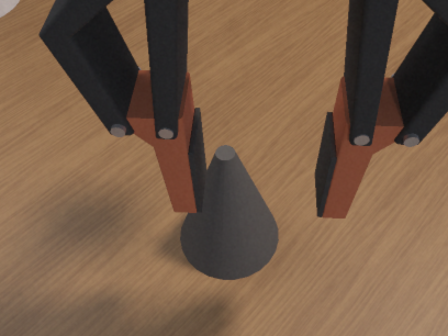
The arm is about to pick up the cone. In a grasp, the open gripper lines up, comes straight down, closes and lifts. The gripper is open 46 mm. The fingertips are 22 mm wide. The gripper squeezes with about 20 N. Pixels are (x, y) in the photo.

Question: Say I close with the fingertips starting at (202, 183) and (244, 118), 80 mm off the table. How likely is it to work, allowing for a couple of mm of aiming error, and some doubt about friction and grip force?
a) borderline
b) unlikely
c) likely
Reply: a
